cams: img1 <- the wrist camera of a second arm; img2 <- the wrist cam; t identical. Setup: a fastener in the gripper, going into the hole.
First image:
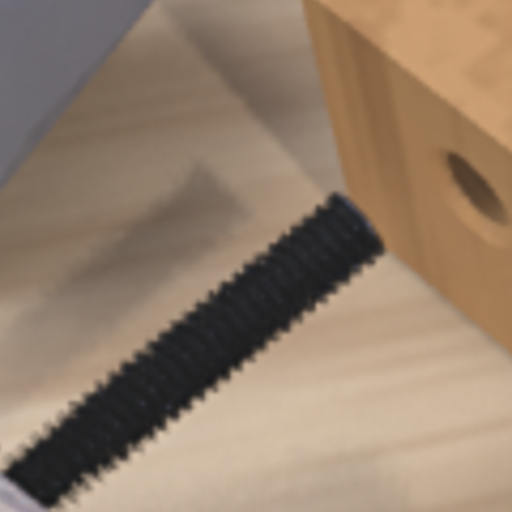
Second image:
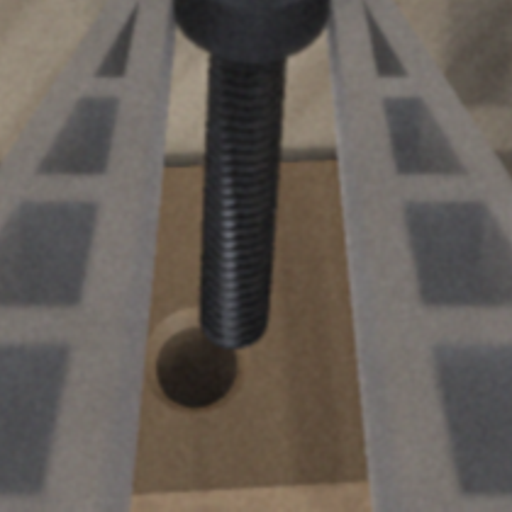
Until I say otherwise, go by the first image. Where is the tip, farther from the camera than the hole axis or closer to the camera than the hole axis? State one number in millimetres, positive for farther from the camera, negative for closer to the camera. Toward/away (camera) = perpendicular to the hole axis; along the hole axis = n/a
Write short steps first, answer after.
The first image: tip at (360, 222), hole at (470, 197)
The second image: tip at (233, 318), hole at (196, 358)
Let g be the gap along the axis, d the offset away from the first image's camera, and s the offset downward in the first image
s ≈ -4.7 mm
In the first image it looks 9.6 mm out along the axis: 0.94 g + 0.35 d = 9.6
In the second image it looks 4.2 mm across the axis (right is positive): 0.54 d - 0.84 s = 4.2
Solving: g = 10.0 mm, d = 0.5 mm
=> +0.5
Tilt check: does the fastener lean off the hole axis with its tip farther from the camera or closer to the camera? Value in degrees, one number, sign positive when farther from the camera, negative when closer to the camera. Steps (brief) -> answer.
If it were straight, the fastener would be seen about 72° from end-on
It's seen about 78° from end-on
Its tail end leans 78 - 72 = 6° farther from the camera, so its tip points closer to the camera
=> -6
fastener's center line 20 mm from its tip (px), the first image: (192, 357)
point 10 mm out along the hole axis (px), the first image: (393, 260)
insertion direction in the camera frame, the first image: [0.70, -0.57, 0.43]
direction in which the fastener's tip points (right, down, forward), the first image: [0.72, -0.60, 0.35]
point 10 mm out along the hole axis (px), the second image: (194, 302)
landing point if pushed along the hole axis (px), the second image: (234, 375)
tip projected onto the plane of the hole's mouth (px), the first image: (438, 160)
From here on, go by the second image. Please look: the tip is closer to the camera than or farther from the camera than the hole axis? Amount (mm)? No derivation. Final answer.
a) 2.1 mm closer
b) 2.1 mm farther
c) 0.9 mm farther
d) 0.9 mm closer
a
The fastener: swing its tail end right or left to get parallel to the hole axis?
left
